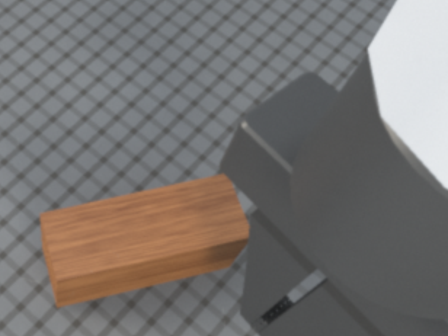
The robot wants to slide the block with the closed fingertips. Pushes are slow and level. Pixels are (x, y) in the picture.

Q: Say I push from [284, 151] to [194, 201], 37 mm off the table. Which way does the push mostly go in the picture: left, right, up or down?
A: left

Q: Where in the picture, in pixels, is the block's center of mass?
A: [140, 242]

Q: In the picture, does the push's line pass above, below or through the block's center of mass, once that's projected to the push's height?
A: Through it

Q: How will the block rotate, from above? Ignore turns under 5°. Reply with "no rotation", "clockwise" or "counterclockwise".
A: no rotation
